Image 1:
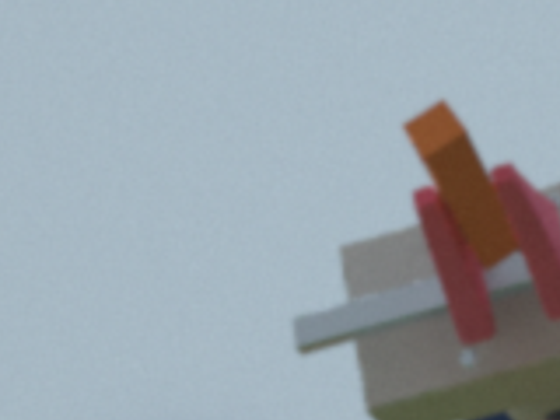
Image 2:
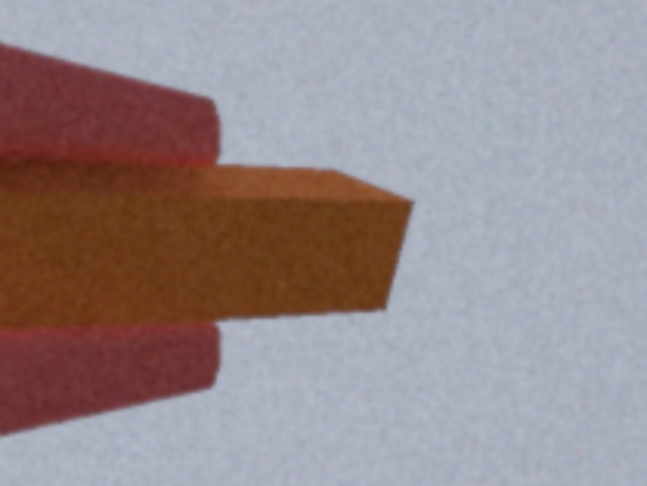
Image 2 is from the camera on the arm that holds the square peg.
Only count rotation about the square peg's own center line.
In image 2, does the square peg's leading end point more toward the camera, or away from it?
away
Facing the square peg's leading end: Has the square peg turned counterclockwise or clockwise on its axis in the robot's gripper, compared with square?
counterclockwise
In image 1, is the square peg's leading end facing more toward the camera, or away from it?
toward
